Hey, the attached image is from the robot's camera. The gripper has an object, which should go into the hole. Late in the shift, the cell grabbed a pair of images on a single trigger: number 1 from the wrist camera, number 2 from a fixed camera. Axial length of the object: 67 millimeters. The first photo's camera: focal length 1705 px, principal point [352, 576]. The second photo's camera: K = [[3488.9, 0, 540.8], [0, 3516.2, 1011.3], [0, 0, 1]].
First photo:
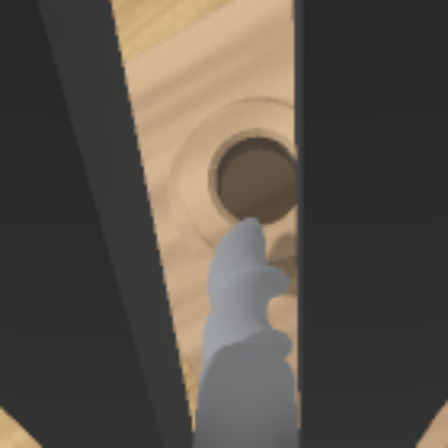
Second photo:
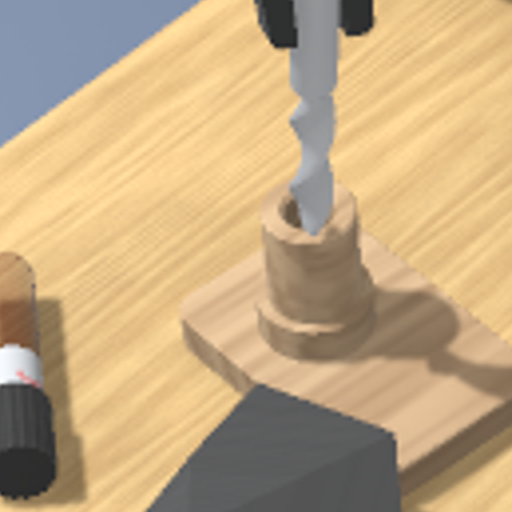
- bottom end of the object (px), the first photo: [249, 254]
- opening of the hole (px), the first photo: [258, 180]
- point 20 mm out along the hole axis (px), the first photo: [255, 167]
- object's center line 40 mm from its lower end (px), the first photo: [246, 399]
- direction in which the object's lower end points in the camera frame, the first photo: [-0.05, -0.43, 0.90]
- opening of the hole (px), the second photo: [308, 208]
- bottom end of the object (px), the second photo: [310, 216]
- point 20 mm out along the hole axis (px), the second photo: [301, 110]
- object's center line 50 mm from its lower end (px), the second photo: [314, 28]
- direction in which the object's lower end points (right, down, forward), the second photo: [-0.07, 0.33, 0.94]
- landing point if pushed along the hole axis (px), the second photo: [312, 239]
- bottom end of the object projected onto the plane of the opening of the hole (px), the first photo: [249, 255]
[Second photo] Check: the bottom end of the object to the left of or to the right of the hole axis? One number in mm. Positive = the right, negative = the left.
0.2
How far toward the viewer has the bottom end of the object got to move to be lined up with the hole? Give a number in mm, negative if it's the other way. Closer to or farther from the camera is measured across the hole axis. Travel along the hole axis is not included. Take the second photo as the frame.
-7.1
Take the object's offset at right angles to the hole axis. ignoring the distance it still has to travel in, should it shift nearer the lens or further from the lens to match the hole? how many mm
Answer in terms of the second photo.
further from the lens, 7.1 mm
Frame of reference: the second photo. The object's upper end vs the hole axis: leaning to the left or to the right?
right
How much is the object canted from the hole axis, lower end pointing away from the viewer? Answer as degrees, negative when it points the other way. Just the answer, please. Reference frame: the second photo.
16
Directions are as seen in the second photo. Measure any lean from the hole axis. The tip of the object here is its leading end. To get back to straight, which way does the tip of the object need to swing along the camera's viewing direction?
Toward the camera
